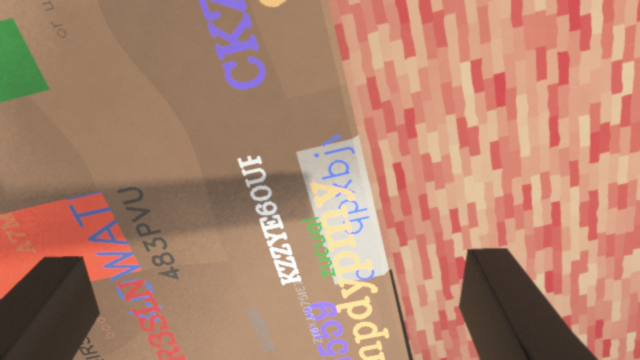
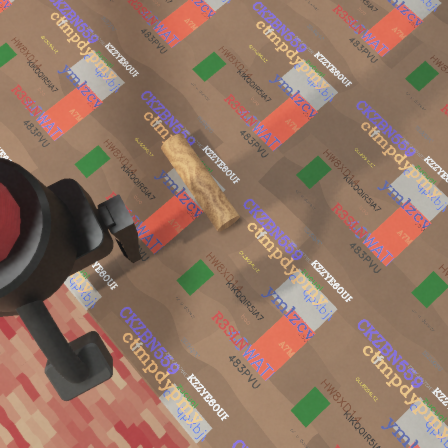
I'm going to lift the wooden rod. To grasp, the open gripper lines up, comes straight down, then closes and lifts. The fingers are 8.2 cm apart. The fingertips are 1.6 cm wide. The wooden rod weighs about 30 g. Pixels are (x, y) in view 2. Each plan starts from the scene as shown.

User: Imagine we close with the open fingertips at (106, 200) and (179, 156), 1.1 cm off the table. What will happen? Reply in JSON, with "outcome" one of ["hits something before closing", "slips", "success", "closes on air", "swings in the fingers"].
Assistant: {"outcome": "hits something before closing"}

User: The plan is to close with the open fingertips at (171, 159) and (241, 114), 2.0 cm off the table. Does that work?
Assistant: No

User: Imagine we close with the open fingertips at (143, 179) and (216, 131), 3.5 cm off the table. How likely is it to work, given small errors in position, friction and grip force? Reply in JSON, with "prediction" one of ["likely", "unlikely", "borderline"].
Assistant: {"prediction": "unlikely"}

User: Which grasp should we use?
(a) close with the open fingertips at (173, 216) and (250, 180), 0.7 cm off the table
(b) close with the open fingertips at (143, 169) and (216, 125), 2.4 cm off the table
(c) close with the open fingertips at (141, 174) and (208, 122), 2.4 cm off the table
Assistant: (a)

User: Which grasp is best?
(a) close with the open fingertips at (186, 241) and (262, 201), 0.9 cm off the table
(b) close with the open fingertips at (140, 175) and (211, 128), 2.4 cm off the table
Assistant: (a)
